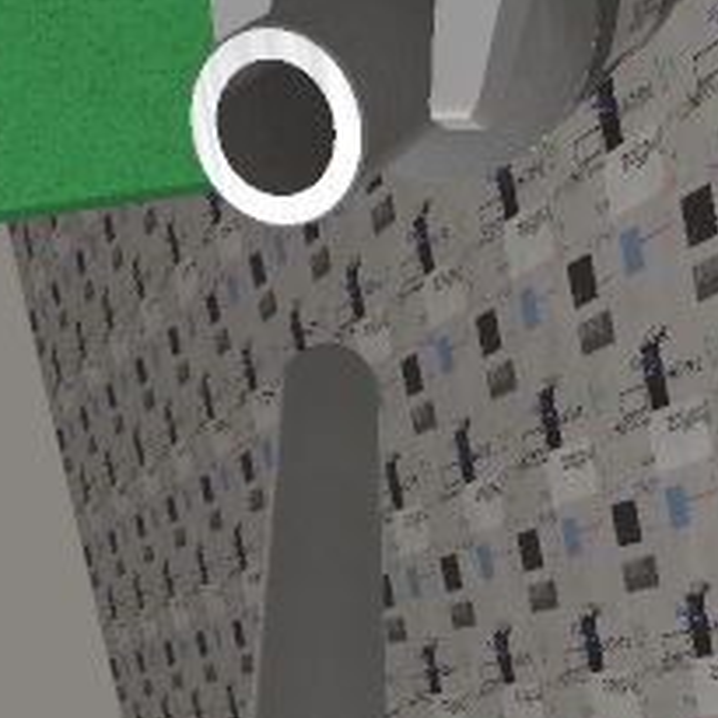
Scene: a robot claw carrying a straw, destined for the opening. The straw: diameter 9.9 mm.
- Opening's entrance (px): x=275, y=128
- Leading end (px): x=328, y=392
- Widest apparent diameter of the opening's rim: 140 px
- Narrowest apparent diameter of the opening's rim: 117 px
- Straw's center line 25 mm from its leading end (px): x=325, y=483
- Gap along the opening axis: 1.8 mm
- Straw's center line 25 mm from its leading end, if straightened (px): x=233, y=485
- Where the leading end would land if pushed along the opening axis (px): x=334, y=386

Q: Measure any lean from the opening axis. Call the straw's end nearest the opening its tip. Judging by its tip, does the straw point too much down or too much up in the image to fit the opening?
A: down

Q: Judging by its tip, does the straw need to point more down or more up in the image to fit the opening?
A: up

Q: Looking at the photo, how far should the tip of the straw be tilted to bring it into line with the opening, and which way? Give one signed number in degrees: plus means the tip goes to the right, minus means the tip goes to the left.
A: 20°

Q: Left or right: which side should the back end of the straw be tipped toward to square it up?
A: Left

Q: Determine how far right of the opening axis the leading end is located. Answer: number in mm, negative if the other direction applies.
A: 5.8

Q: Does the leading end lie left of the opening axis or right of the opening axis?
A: Right

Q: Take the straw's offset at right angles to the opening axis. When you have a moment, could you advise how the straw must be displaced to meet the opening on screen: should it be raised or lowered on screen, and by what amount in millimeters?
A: Raised, 23.9 mm
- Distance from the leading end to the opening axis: 24.6 mm
